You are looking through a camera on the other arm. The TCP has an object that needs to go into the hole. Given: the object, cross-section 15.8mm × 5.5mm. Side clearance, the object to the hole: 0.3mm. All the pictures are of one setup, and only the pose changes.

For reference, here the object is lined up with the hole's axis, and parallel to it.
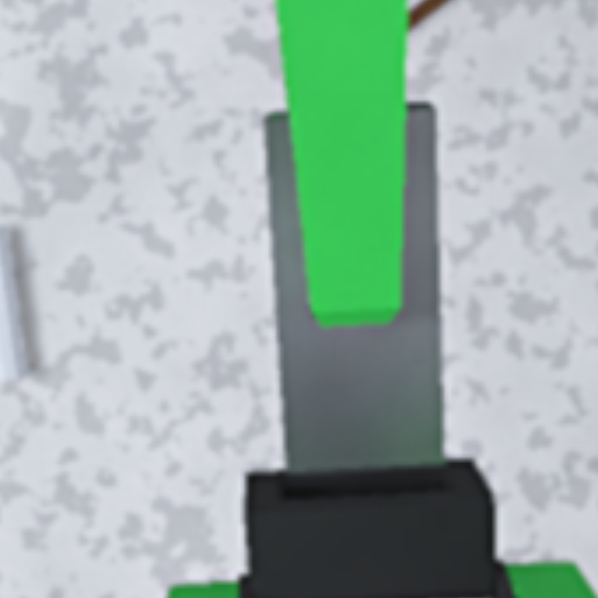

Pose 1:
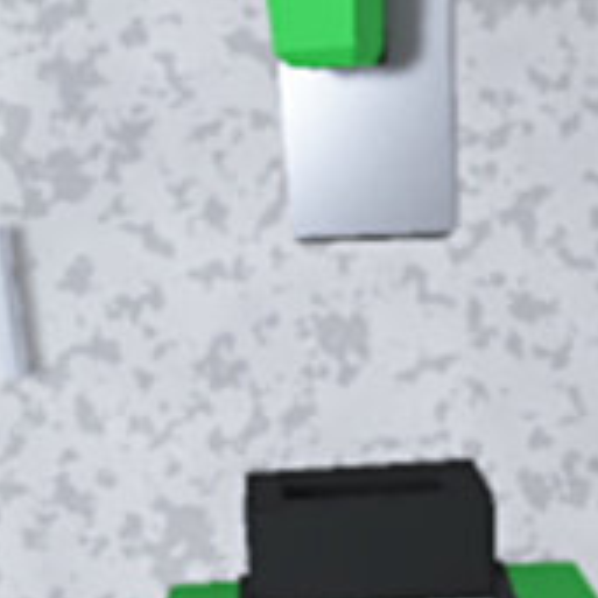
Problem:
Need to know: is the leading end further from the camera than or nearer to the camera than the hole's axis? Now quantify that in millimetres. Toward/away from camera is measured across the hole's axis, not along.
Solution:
4 mm further

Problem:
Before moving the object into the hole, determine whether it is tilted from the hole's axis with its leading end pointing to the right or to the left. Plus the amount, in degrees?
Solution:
0°

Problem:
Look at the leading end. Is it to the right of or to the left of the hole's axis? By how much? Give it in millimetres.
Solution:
2 mm right

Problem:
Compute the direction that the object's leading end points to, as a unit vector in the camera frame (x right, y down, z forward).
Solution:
[0.06, 0.96, 0.27]

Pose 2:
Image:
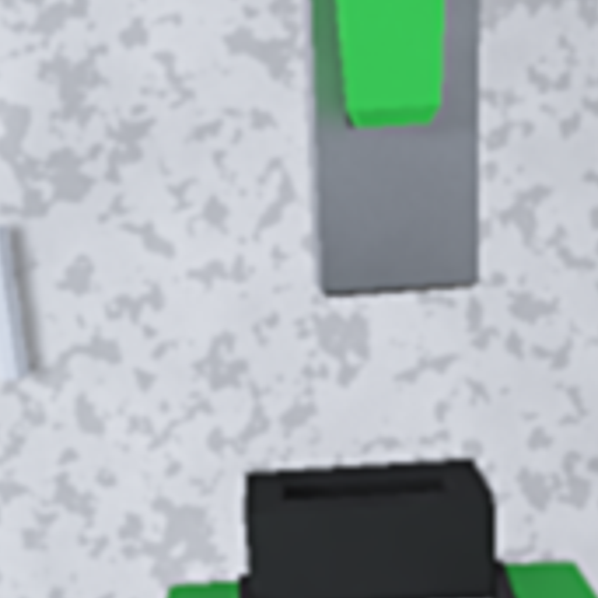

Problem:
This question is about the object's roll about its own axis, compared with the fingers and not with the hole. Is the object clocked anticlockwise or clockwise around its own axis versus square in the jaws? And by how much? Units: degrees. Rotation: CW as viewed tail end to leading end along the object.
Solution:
6° anticlockwise

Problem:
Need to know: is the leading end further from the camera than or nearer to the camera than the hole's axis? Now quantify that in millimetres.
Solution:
5 mm further

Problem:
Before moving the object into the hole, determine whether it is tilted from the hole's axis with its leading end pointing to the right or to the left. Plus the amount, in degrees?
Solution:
1° left

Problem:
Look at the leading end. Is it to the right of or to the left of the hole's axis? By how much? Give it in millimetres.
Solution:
4 mm right

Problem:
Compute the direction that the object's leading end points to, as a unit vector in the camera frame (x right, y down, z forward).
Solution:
[0.05, 0.95, 0.31]

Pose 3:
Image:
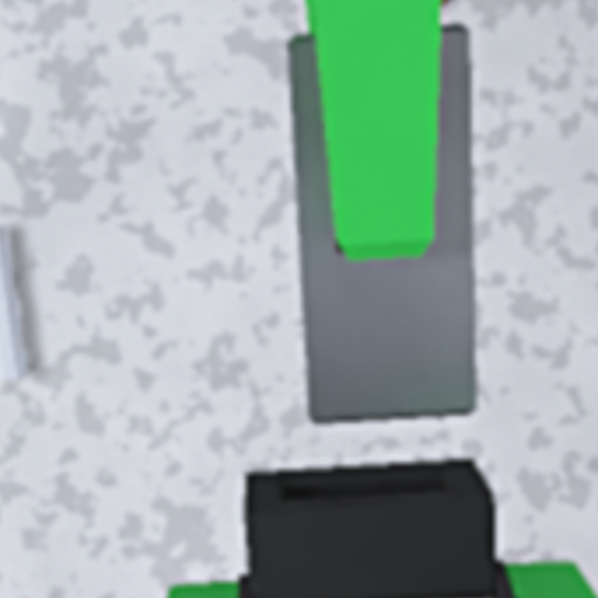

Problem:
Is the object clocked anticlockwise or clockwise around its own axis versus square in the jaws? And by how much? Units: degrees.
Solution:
0°

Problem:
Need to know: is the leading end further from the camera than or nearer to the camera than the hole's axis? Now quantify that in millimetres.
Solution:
4 mm nearer

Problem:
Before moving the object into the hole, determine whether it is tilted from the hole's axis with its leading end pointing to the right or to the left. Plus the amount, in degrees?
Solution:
0°

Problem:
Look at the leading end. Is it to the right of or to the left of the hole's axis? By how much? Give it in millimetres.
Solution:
3 mm right

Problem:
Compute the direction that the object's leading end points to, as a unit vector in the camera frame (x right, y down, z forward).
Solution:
[0.07, 0.96, 0.27]
